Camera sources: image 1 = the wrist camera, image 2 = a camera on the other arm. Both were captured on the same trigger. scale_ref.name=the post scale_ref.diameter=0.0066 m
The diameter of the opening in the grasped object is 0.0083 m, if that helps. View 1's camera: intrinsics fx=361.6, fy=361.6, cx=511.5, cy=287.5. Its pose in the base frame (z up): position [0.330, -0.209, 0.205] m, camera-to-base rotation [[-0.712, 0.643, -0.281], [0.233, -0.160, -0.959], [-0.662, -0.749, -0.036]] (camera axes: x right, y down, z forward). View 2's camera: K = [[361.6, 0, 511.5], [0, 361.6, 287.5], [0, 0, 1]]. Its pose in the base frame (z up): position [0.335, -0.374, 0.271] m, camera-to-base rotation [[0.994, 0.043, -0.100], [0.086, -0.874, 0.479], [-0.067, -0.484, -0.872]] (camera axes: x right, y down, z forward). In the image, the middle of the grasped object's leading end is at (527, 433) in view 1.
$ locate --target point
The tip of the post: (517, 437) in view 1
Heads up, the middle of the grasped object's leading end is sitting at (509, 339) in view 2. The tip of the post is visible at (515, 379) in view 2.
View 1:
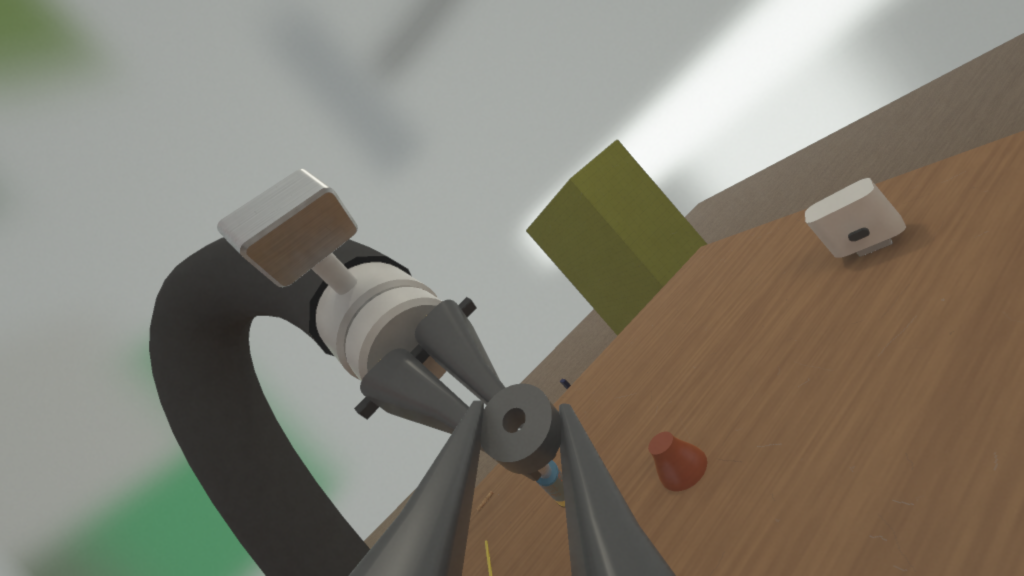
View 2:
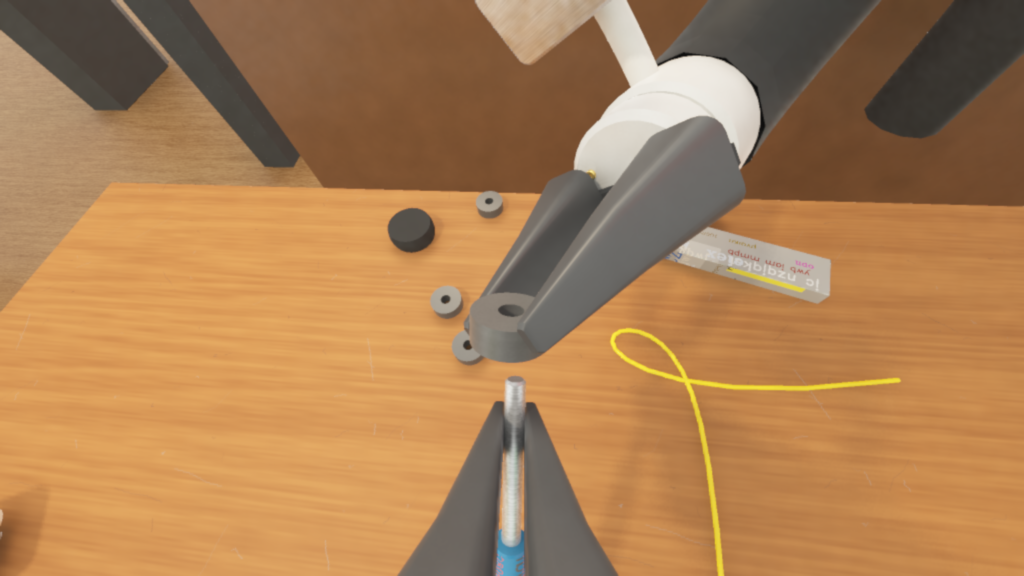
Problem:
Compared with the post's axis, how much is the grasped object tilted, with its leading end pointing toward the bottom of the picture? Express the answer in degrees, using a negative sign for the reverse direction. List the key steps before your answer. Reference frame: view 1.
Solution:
Leading end at (527, 433)
10 mm back along its center line: (514, 421)
If it were straight, that would be at (520, 424)
The difference has a component of 4.2 px toward the top of the picture
At about 3.19 px/mm, that's 4.2 / 3.19 = 1.3 mm
Its tail end leans asin(1.3 / 10) = 7° that way, so its leading end points toward the bottom of the picture
=> 7

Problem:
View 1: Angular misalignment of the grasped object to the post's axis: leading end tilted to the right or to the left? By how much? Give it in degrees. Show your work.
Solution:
Leading end at (527, 433)
10 mm back along its center line: (514, 421)
If it were straight, that would be at (520, 424)
The difference has a component of 6.1 px to the left
At about 3.07 px/mm, that's 6.1 / 3.07 = 2.0 mm
Its tail end leans asin(2.0 / 10) = 12° that way, so its leading end points to the right
=> 12° right

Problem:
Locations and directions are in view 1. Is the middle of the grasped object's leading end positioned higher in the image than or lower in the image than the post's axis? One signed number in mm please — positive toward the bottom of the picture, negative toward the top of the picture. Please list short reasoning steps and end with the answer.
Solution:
Leading end at (527, 433), post at (517, 437)
Gap along the axis ≈ 10.8 mm
Pushed straight on, it lands at (533, 442)
Its miss has a component of 6.7 px toward the bottom of the picture
Scale that way ≈ 2.87 px/mm
Offset = 6.7 / 2.87 = 2.3 mm
=> 2.3
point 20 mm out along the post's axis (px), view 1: (503, 419)
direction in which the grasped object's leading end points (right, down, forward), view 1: [0.43, 0.66, 0.62]
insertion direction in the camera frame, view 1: [0.24, 0.60, 0.76]
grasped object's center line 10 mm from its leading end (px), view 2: (511, 312)
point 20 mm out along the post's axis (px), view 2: (517, 317)
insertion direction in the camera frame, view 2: [-0.02, 0.98, 0.19]
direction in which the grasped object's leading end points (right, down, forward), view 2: [-0.05, 0.91, 0.41]
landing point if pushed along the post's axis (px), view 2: (508, 371)

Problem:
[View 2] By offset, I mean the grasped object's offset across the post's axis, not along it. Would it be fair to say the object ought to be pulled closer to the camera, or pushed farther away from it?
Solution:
pulled

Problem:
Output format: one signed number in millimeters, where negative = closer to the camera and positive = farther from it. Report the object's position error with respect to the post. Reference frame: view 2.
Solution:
6.0
